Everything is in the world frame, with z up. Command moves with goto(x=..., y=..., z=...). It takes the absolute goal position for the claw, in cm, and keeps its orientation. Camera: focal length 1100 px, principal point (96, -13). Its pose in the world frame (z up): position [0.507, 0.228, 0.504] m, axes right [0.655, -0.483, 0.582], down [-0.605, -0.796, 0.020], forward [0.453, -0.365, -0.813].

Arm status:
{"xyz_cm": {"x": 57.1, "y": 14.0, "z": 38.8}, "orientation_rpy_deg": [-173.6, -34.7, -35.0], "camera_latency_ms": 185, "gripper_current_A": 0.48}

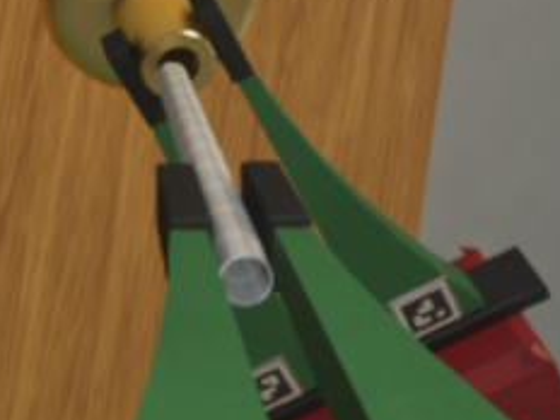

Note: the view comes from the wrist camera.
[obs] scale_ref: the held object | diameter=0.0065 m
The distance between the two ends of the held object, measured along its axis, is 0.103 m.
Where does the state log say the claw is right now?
{"x": 57.1, "y": 14.0, "z": 38.8}
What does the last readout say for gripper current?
0.48 A
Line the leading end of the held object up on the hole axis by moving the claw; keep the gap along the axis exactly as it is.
goto(x=57.3, y=13.9, z=38.9)
